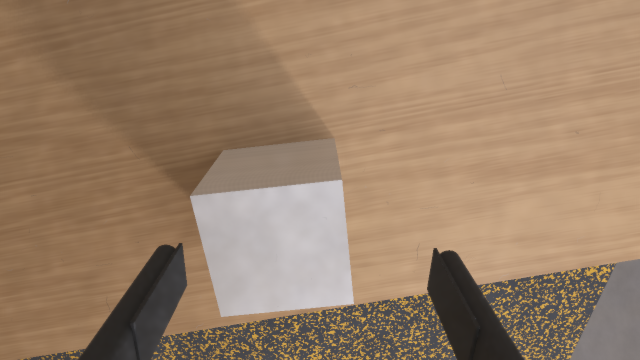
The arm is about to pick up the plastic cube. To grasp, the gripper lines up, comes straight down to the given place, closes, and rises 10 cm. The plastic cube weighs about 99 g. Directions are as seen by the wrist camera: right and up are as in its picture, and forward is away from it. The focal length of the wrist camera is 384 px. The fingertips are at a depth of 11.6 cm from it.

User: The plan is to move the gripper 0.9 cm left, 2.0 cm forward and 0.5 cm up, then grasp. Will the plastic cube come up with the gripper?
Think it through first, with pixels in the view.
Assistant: Open fingertips: (178, 238) and (388, 242)
Their height above the table: 4.0 cm
Way in: clear.
The fingers overlap it by 0.8 cm from their tips.
Width at the pads: 5.0 cm
Once gripped, the pads press on it about 5° from head-on.
Weight: about 99 g
Center of mass: (282, 219), 0.0 cm horizontally from the middle of where it's gripped
The pads can hold that.
Answer: Yes

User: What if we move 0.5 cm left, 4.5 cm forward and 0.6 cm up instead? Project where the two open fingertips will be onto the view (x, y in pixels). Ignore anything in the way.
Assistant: (210, 226) and (386, 230)

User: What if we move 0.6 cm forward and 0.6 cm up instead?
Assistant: (192, 241) and (424, 245)

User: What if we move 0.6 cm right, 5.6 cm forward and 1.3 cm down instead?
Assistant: (241, 267) and (406, 270)

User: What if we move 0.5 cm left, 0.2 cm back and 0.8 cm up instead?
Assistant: (166, 236) and (414, 241)

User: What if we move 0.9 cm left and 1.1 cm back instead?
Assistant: (136, 273) and (407, 278)

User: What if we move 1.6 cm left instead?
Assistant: (130, 264) and (376, 268)

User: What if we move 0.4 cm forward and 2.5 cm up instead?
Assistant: (190, 180) and (426, 186)
